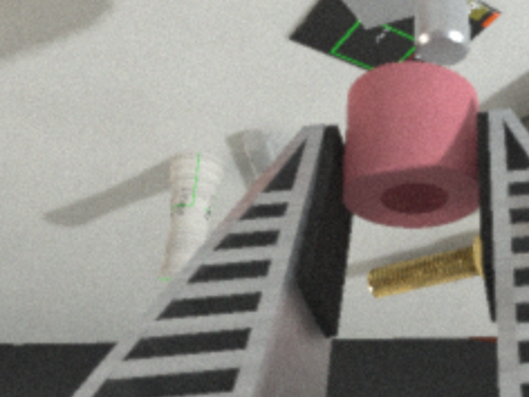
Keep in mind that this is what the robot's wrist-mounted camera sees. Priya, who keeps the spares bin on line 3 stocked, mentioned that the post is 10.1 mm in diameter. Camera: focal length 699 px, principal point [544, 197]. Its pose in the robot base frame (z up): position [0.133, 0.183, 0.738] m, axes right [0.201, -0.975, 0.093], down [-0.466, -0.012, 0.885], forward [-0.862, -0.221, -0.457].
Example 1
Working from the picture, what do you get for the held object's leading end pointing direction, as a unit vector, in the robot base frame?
[0.00, 0.00, -1.00]
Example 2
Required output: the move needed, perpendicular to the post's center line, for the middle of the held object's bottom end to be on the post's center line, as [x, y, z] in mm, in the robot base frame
[1.4, -5.2, 0.0]
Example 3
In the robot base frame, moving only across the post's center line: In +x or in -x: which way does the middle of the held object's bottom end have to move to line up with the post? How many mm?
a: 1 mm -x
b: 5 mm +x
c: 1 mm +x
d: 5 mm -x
c
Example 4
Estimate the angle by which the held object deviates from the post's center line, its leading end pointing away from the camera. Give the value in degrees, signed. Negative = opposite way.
0
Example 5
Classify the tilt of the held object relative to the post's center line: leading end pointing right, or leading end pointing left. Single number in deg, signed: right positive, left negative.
0
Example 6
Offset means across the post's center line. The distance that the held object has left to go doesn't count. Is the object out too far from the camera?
Yes
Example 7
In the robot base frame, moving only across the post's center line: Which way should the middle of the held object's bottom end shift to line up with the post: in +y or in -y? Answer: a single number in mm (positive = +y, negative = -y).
-5
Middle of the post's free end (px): [442, 52]
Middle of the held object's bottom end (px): [413, 101]
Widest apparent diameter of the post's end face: 46 px
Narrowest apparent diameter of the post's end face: 30 px
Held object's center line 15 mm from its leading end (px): [414, 175]
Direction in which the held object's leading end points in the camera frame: [-0.09, -0.88, 0.46]
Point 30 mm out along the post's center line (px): [447, 197]
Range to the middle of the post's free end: 13.2 cm
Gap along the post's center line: 10 mm
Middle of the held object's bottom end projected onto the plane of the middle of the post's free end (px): [413, 55]
